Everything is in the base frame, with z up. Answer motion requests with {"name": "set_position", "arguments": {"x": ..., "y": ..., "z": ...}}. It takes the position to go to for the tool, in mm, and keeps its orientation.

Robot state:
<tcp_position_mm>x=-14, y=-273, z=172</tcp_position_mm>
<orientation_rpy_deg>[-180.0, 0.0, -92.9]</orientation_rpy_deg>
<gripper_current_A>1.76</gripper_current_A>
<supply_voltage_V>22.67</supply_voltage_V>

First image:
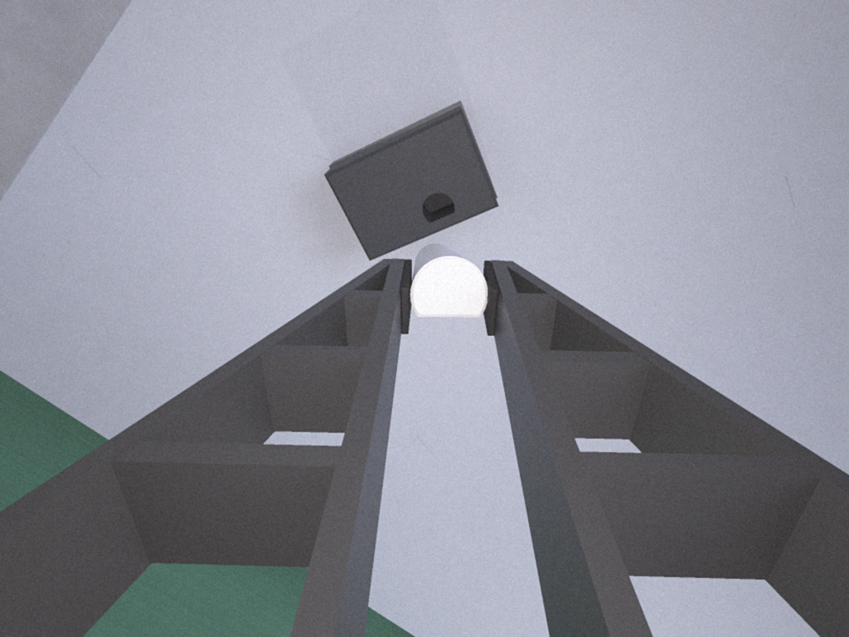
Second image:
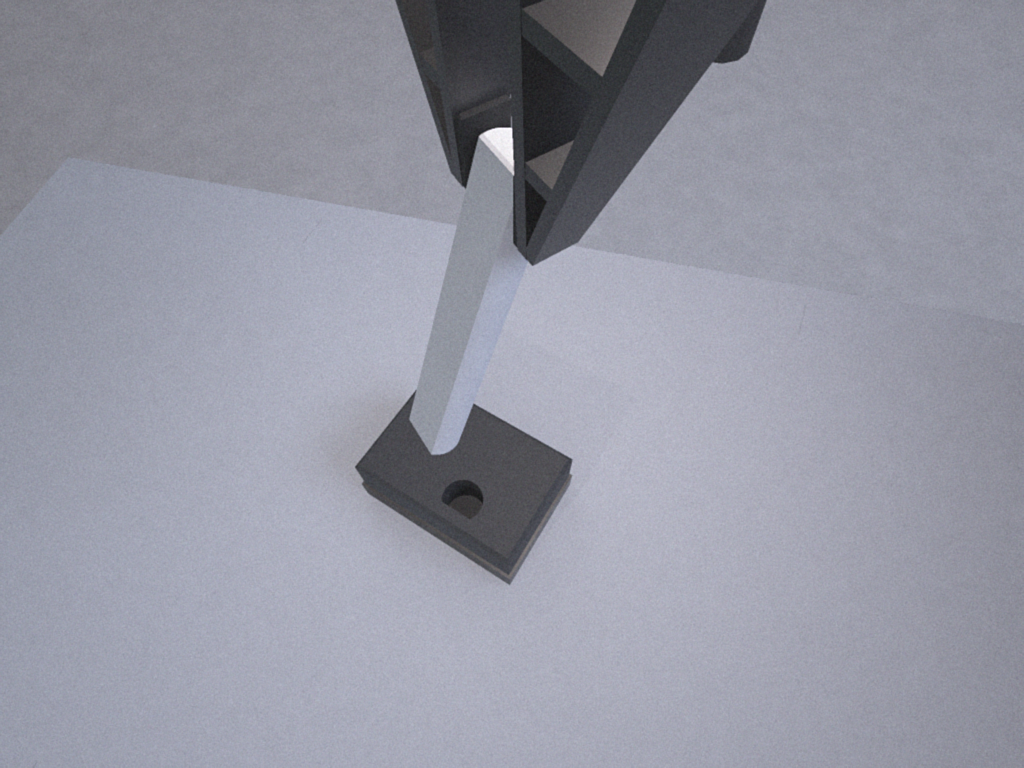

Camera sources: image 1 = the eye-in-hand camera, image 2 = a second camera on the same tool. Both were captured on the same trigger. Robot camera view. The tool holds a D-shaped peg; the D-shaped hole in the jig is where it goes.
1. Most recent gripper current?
1.76 A

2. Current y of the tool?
-273

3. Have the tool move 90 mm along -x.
{"name": "set_position", "arguments": {"x": -104, "y": -273, "z": 172}}
